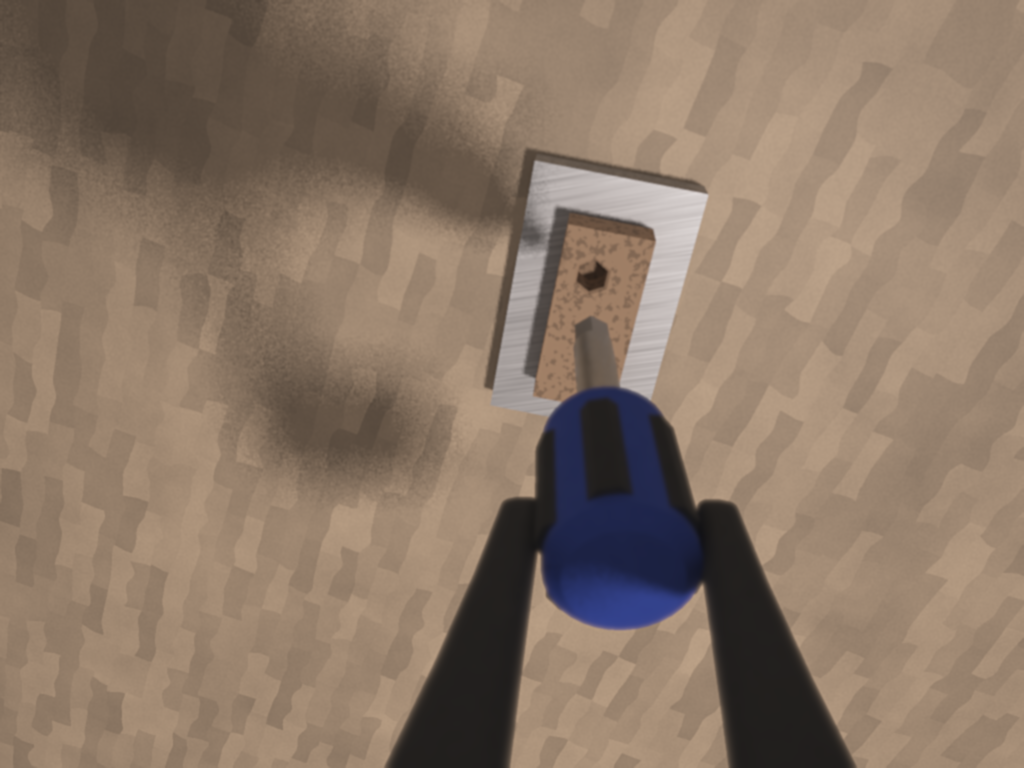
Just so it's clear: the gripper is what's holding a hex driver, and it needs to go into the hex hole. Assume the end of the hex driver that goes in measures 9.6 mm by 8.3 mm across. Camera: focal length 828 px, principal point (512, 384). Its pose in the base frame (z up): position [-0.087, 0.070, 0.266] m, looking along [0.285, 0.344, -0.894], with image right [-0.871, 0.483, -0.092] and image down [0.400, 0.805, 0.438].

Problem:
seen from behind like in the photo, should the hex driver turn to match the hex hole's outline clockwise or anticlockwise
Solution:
clockwise
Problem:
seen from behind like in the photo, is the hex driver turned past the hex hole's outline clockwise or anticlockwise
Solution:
anticlockwise
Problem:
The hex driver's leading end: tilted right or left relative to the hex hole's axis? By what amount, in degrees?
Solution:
3.3° left
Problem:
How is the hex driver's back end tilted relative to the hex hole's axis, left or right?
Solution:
right
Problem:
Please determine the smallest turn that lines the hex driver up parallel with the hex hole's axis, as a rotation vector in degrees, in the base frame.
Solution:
[2, 3, 0]
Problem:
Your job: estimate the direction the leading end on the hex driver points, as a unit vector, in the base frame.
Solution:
[0.04, -0.04, -1.00]
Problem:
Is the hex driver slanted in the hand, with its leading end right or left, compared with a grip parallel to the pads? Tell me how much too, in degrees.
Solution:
4.4° left
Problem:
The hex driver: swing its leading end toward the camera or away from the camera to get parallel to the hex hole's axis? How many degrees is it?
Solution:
0.8° away
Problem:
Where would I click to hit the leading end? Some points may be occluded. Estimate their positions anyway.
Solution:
(591, 332)
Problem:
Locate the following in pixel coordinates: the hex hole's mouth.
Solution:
(591, 276)
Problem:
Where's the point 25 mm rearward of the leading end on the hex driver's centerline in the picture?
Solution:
(596, 375)
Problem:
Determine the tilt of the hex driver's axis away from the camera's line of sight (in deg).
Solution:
23.5
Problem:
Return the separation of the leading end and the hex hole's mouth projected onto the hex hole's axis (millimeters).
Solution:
43.5
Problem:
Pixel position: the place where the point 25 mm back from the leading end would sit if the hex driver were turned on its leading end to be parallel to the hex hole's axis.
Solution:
(590, 373)
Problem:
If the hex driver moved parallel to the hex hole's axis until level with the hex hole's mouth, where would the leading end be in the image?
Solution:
(592, 277)
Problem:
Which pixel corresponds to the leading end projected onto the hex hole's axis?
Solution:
(591, 331)
